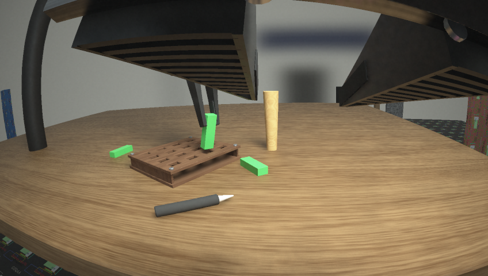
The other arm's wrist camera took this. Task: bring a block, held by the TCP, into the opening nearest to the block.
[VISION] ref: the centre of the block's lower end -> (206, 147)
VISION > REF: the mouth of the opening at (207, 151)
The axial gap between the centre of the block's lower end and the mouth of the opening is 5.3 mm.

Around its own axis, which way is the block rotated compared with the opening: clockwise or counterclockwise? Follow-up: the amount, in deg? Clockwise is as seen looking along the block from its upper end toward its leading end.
Unclear from this view: probably between 21° clockwise and 24° counterclockwise. I'd look again from closer, or from another side.

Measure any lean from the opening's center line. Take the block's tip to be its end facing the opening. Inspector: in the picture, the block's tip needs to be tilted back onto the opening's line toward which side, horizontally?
Right

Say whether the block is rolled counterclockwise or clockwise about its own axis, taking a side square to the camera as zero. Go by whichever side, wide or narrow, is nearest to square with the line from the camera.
counterclockwise
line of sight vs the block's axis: 68°
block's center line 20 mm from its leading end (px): (208, 134)
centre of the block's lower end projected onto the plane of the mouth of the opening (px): (207, 151)

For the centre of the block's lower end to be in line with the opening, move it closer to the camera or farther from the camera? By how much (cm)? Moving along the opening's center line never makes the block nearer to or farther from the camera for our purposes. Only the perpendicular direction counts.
Can't tell exactly from this view: probably between 0.80 cm closer and 1.20 cm farther. I'd look again from closer, or from another side.
